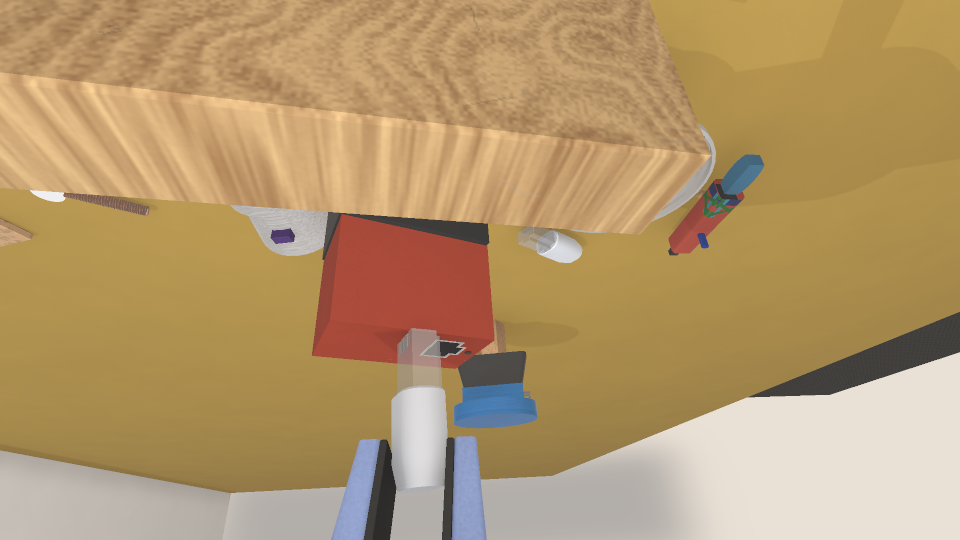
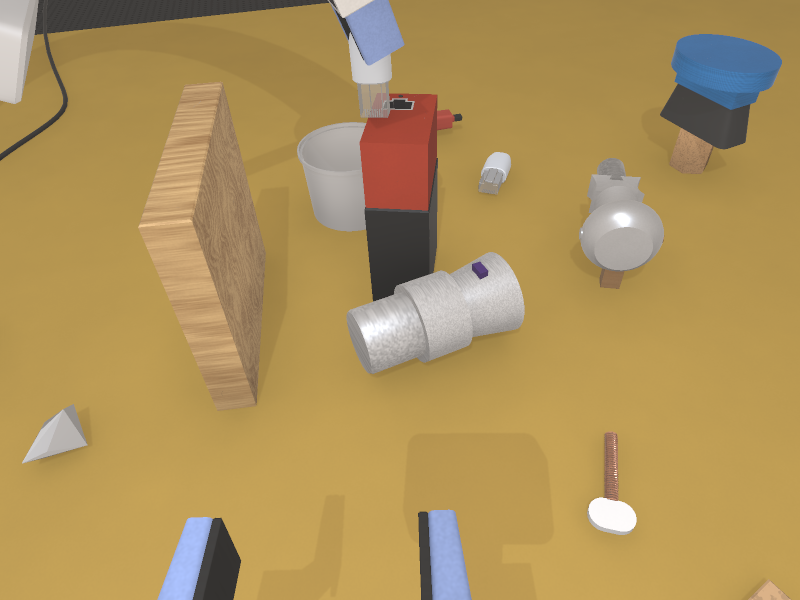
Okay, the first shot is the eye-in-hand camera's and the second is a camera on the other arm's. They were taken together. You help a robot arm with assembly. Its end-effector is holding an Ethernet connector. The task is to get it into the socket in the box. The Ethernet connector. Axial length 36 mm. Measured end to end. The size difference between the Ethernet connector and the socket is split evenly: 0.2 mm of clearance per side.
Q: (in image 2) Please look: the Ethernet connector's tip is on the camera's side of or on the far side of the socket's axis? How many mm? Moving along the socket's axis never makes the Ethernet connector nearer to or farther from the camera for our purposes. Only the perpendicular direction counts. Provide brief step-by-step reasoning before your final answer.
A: Image 2: leading end at (375, 114), socket at (398, 105)
Image 1: leading end at (416, 337), socket at (441, 349)
Let g be the gap along the axis, d the offset away from image 2's camera, and s the offset to the right in image 2
s ≈ -9.8 mm
In image 2 it looks -3.4 mm out along the axis: 0.9 g + 0.43 d + 0.01 s = -3.4
In image 1 it looks -6.5 mm across the axis (right is positive): 0.98 d - 0.22 s = -6.5
Solving: g = 0.6 mm, d = -8.8 mm
Answer: 8.8 mm to the camera's side

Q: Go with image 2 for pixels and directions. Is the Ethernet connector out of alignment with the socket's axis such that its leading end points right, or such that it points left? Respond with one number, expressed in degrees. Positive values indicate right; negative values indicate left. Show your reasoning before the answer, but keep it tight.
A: Leading end at (375, 114)
10 mm back along its center line: (373, 91)
If it were straight, that would be at (374, 91)
The difference has a component of 0.4 px left
At about 2.44 px/mm, that's 0.4 / 2.44 = 0.2 mm
Its tail end leans asin(0.2 / 10) = 1° that way, so its leading end points right
Answer: 1
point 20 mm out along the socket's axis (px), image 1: (442, 421)
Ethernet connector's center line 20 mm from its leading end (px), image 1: (418, 414)
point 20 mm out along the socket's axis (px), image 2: (396, 58)
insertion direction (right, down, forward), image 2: [0.04, 0.72, 0.69]
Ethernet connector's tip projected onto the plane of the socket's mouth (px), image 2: (375, 115)
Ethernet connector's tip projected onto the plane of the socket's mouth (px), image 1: (416, 334)

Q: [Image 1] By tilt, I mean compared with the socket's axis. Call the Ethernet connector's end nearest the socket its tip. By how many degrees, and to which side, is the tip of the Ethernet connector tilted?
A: 2° to the left

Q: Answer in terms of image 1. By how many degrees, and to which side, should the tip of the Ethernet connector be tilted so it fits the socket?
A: 2° to the right
